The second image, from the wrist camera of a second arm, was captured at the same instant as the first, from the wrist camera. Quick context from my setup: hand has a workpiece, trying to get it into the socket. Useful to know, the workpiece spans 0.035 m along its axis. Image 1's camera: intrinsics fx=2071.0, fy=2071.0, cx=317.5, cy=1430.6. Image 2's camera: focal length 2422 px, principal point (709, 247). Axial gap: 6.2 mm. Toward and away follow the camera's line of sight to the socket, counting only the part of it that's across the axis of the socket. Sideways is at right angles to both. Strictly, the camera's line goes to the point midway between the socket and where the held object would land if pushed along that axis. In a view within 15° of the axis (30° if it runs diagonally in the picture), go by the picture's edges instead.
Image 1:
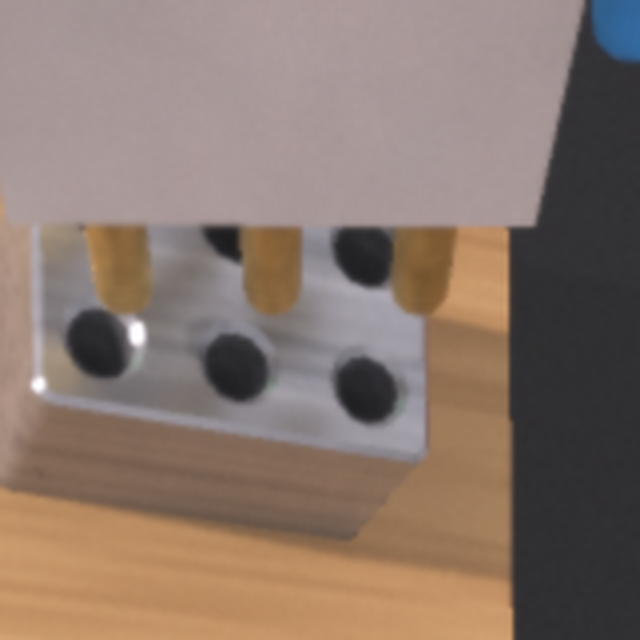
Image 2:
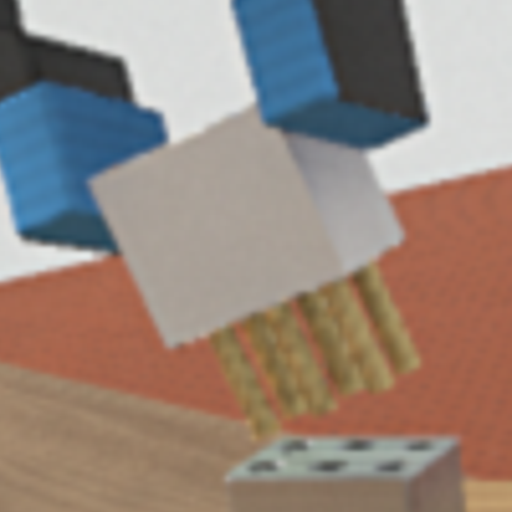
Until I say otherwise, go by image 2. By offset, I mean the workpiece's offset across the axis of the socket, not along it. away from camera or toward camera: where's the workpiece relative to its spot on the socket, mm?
away from camera, 1.1 mm

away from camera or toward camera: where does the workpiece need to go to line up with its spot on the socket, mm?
toward camera, 1.1 mm

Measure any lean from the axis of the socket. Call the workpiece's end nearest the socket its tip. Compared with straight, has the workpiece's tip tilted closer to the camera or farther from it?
Closer to the camera.

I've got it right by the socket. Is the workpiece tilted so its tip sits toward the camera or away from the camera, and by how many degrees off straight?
Tip toward the camera, 8°

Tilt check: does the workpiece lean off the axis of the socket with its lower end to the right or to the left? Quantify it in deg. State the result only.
right, 18°

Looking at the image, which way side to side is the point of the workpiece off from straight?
Right

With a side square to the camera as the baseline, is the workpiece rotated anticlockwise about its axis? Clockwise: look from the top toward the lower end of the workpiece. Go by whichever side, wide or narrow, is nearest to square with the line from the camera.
no
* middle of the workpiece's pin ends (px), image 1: (271, 211)
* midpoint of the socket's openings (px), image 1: (238, 292)
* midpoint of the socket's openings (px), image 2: (342, 455)
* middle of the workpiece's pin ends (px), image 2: (339, 401)
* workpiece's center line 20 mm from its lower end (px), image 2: (266, 246)
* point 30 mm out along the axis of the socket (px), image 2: (311, 204)
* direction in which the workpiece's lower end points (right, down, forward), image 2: [0.41, 0.91, 0.11]
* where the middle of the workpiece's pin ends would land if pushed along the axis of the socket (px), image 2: (345, 452)
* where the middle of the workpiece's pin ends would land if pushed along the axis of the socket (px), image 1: (236, 272)

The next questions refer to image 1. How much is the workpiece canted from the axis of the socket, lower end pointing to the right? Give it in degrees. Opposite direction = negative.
16

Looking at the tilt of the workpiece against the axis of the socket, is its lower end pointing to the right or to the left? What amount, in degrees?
right, 16°
